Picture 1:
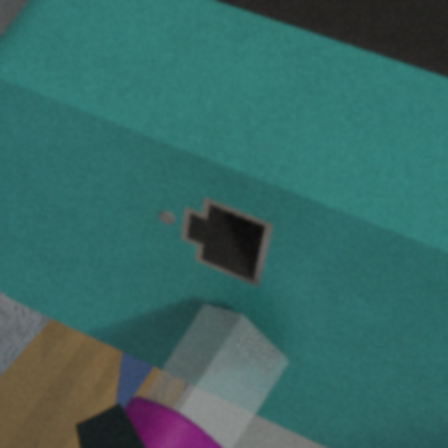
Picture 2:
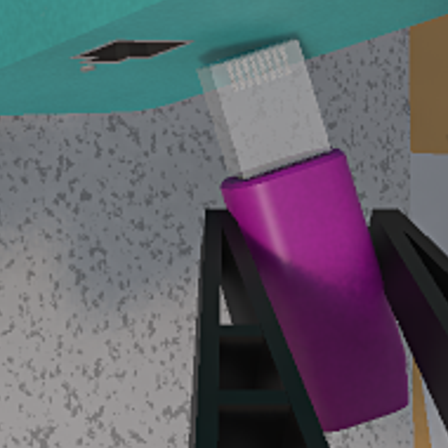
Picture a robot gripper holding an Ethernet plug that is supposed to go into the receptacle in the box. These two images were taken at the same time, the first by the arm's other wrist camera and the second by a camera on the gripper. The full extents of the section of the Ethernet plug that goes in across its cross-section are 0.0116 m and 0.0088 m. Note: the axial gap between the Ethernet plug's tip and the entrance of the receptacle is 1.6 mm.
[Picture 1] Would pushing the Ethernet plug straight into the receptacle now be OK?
Not yet. Tilt the Ethernet plug's tail end 14° nearer to the camera, pivoting on its tip. Turn it 34° clockwise, as seen from its tail end. Move the Ethernet plug 7 mm to the left and 14 mm nearer to the camera. Then guide it straight in.
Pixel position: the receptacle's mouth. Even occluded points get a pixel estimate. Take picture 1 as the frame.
x=232, y=243
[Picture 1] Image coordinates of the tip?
x=247, y=331
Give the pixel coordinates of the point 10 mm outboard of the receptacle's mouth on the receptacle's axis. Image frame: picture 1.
x=191, y=305
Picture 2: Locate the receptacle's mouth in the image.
x=133, y=49
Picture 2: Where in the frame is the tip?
x=245, y=53
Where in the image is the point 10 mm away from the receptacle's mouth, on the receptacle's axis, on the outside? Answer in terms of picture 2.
x=146, y=128
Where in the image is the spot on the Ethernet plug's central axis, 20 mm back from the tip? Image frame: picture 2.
x=291, y=202
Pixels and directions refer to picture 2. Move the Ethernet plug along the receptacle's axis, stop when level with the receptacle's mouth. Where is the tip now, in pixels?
x=243, y=40
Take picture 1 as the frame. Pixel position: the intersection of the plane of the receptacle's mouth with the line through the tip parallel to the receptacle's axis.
x=253, y=322
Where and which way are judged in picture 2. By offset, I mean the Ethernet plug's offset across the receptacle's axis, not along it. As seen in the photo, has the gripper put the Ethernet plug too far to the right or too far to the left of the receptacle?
It has put it too far to the right.
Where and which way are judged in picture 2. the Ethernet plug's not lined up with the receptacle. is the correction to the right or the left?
to the left
